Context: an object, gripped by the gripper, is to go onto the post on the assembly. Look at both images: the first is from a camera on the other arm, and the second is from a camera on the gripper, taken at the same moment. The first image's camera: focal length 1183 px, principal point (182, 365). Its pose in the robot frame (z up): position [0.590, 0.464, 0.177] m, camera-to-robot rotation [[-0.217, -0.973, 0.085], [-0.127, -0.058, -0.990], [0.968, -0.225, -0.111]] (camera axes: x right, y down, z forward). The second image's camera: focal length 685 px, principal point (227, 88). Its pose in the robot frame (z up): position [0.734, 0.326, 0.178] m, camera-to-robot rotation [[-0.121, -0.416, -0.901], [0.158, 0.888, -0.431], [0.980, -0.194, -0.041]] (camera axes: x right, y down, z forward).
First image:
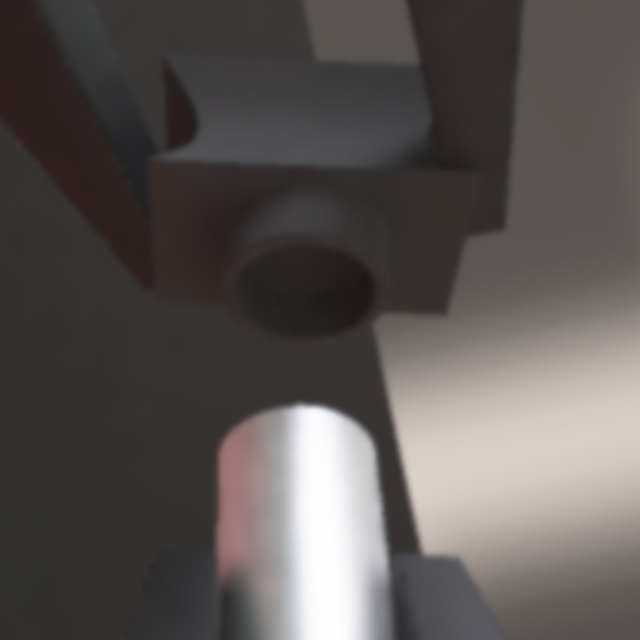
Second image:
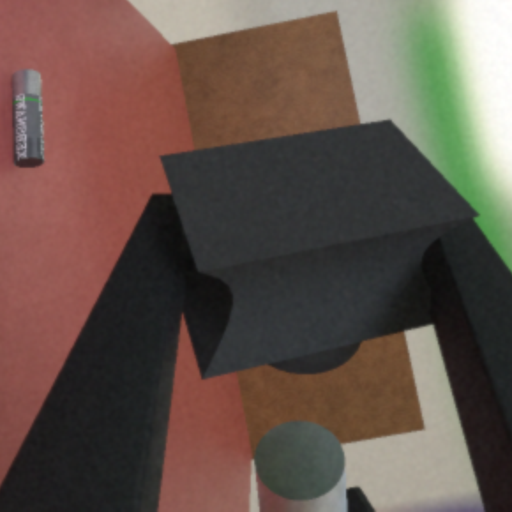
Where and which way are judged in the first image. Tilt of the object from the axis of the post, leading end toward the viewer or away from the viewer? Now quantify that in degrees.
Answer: Away, 7°
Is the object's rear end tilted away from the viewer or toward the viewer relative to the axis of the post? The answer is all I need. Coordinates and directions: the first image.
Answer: Toward
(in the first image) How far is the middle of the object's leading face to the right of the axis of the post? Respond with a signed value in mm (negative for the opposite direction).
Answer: 2.2
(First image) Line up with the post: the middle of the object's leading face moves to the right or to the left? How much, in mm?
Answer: Left, 2.2 mm
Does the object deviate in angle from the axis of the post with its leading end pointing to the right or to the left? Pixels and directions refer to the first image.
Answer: Left
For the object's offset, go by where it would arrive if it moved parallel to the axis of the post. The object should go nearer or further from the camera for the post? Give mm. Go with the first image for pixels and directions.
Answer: Nearer, 2.0 mm.
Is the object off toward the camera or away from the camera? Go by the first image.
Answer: away from the camera
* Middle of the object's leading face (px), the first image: (305, 293)
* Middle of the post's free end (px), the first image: (296, 460)
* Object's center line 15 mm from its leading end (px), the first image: (307, 211)
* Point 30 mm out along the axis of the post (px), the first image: (286, 282)
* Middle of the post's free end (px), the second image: (299, 458)
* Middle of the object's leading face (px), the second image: (300, 322)
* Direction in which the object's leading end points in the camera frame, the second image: [0.00, 0.88, 0.48]
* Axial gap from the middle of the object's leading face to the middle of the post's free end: 29.8 mm
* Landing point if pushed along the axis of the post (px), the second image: (307, 446)
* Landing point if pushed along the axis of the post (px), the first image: (317, 471)
